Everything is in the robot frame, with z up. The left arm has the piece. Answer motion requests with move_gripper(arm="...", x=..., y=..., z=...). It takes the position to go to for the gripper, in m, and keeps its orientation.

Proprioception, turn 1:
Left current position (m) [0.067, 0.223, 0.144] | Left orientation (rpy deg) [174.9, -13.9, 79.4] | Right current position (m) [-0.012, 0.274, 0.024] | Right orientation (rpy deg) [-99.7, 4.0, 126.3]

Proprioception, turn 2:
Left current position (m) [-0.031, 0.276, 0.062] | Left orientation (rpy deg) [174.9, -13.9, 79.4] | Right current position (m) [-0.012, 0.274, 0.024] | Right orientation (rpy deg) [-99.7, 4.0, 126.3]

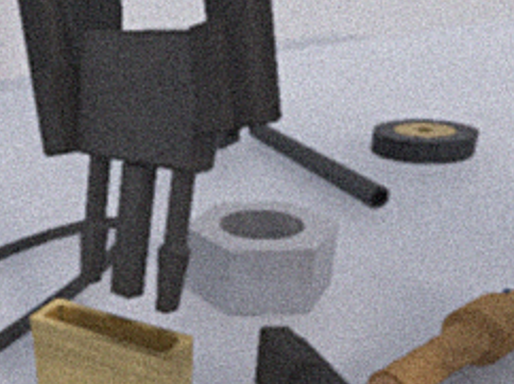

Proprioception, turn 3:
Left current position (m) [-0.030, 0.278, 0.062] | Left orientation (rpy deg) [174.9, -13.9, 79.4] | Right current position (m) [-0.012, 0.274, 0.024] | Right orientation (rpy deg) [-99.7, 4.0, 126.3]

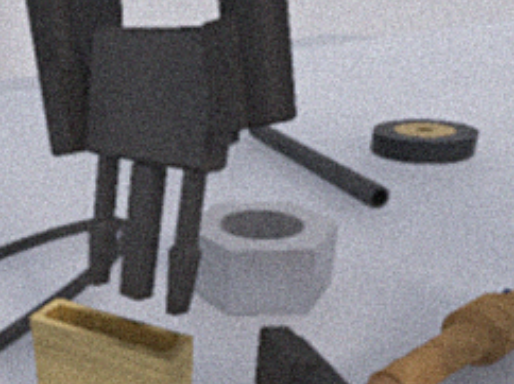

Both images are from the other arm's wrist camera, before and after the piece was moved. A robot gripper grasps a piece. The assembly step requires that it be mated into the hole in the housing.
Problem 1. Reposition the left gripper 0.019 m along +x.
move_gripper(arm="left", x=-0.011, y=0.278, z=0.062)
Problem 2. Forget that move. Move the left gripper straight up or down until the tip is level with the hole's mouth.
move_gripper(arm="left", x=-0.030, y=0.278, z=0.061)
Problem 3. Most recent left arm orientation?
[174.9, -13.9, 79.4]
